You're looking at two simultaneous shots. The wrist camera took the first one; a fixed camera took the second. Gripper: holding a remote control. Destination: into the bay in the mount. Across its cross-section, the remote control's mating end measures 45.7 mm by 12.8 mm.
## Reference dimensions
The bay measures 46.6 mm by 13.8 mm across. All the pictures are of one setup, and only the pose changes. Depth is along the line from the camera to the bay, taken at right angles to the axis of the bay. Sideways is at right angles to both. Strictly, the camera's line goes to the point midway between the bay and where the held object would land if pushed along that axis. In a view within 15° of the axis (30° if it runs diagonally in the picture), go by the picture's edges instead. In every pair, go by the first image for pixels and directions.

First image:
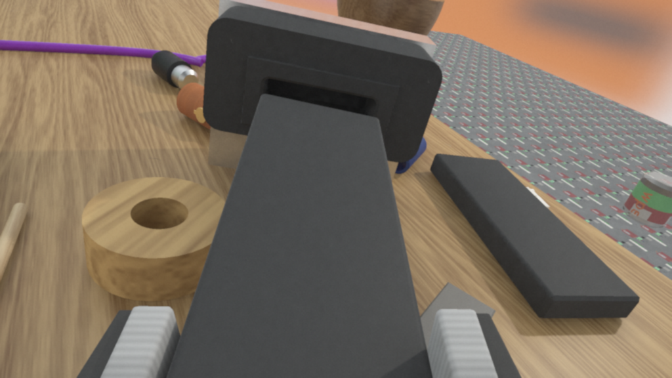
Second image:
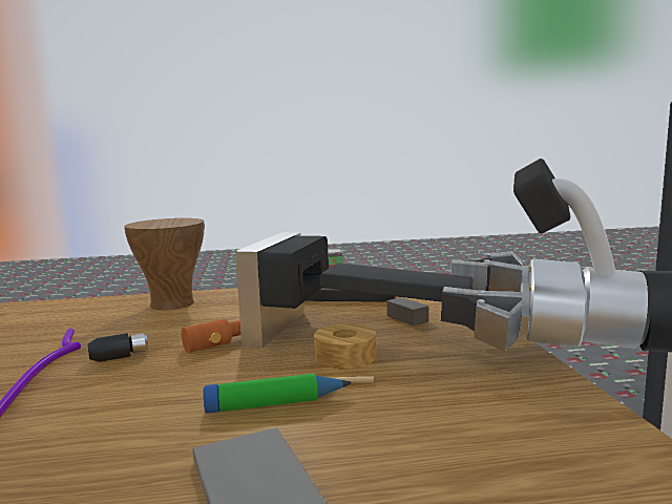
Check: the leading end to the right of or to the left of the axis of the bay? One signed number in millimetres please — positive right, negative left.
0
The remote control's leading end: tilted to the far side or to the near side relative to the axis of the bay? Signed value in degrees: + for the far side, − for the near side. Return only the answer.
-3
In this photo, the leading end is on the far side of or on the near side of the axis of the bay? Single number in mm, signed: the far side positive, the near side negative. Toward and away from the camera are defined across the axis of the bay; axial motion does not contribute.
0
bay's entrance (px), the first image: (318, 105)
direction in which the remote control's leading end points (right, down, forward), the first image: [0.00, -0.57, 0.82]

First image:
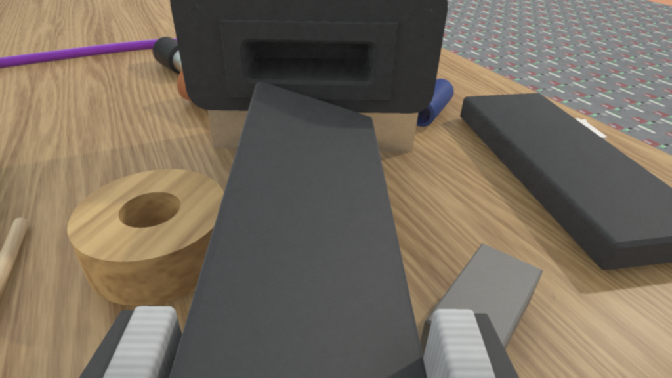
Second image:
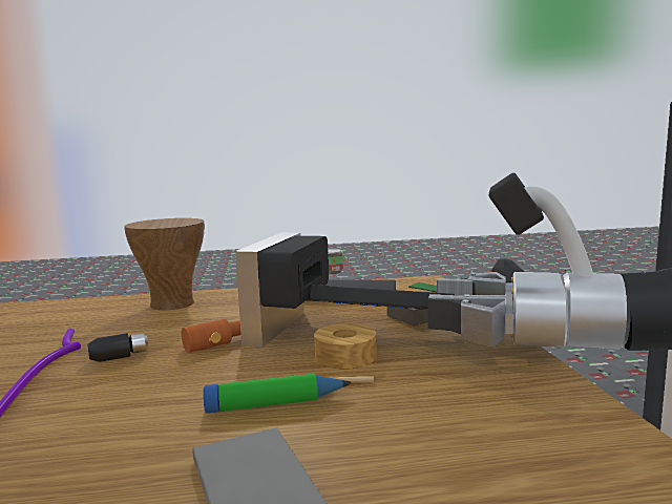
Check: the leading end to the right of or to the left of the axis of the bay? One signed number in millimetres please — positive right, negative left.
+3
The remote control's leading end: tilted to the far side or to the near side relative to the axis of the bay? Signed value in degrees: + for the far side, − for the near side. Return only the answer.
-1
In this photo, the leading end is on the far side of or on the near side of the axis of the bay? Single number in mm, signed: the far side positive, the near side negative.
+18
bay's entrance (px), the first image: (309, 63)
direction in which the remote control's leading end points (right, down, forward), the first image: [-0.02, -0.59, 0.80]

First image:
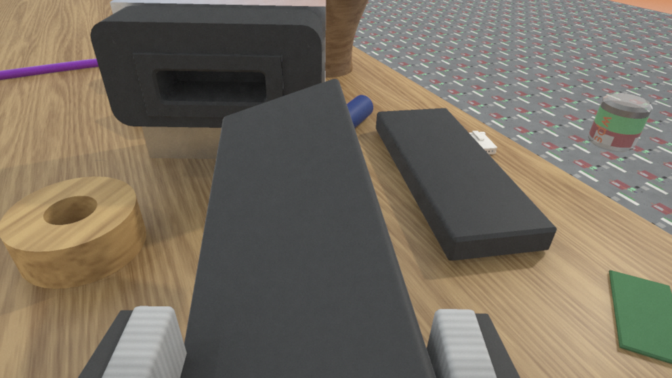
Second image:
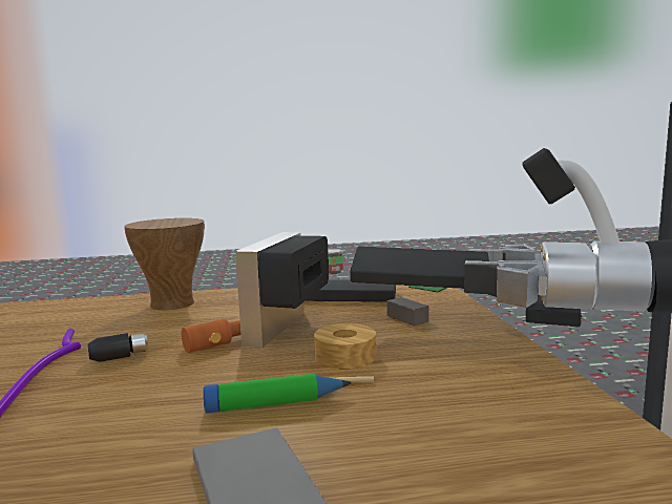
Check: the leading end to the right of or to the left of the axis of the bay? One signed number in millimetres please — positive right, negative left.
+30
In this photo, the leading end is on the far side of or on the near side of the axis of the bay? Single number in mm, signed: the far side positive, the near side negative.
-17
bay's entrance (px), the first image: (211, 87)
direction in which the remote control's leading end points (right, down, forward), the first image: [-0.12, -0.60, 0.79]

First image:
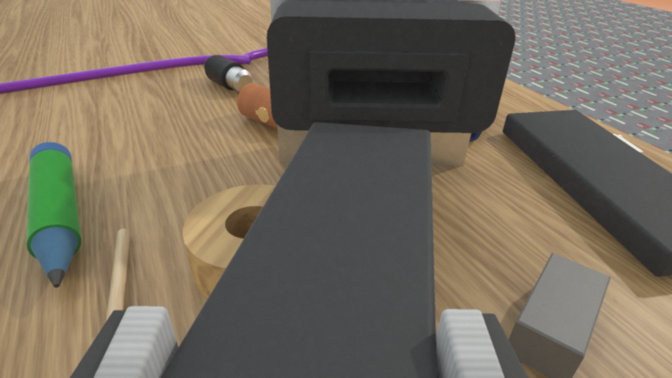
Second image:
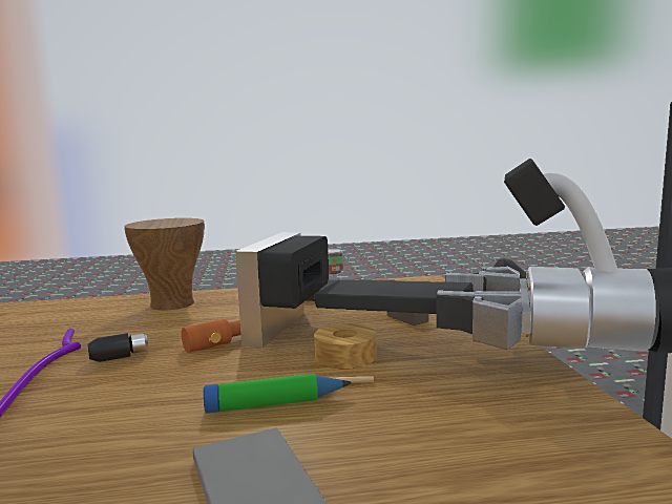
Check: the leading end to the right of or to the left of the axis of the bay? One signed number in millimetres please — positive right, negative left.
-11
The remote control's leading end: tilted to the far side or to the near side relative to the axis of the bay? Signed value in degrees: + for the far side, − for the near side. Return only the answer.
+7
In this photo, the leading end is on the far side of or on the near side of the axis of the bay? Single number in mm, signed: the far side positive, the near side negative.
+13
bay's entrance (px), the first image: (386, 88)
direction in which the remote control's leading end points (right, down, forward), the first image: [0.18, -0.50, 0.85]

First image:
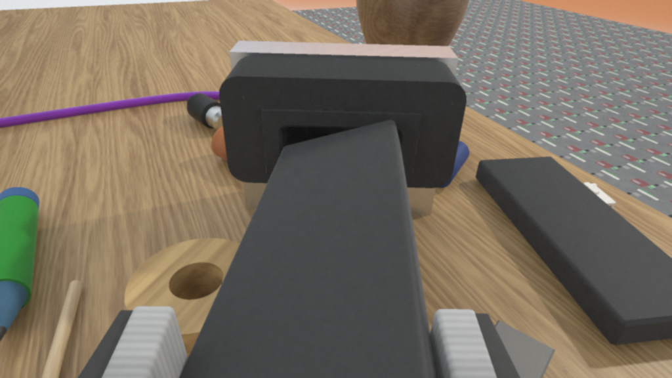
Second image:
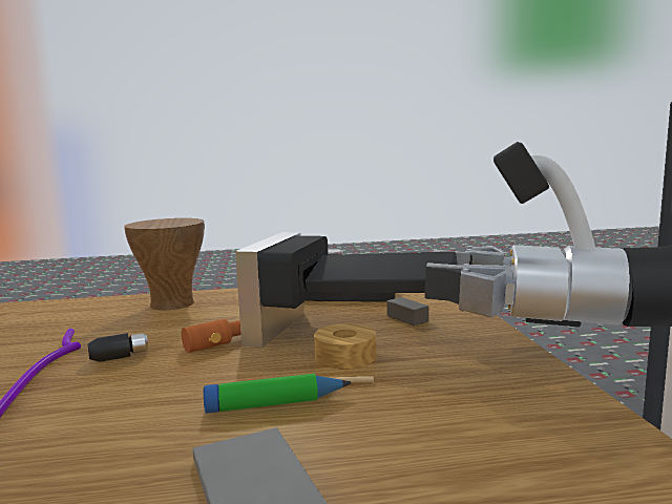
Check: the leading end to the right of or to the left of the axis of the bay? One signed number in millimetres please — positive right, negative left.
0
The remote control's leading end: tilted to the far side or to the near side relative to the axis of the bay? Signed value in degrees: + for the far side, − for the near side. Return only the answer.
+4
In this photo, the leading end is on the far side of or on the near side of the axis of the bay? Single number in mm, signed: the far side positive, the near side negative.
0
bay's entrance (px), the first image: (340, 145)
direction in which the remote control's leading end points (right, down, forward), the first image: [0.08, -0.47, 0.88]
